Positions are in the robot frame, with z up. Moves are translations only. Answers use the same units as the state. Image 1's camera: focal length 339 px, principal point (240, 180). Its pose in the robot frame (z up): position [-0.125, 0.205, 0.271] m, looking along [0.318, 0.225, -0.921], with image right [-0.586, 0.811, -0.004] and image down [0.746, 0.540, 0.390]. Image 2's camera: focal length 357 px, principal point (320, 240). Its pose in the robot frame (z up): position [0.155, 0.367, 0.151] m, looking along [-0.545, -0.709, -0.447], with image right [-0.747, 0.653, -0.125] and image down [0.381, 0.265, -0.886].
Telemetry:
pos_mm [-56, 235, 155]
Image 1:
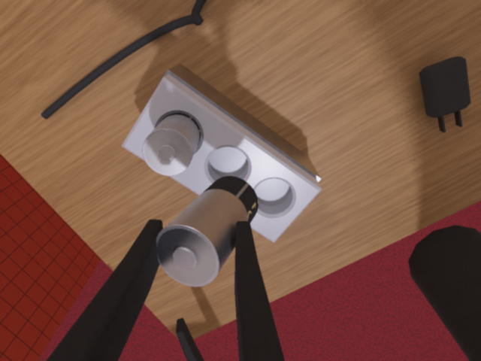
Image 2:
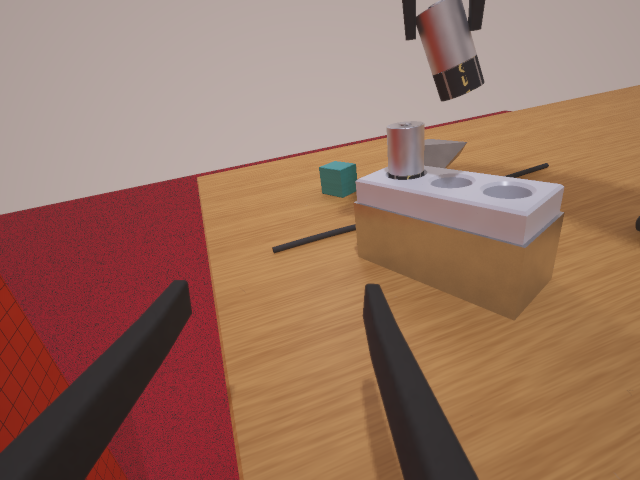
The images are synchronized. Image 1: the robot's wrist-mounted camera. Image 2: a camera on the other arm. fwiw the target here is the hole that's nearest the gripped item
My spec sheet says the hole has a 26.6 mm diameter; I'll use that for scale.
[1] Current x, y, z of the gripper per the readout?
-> [-56, 235, 155]

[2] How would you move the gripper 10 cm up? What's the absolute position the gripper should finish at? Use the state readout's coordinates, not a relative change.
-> [-56, 235, 255]
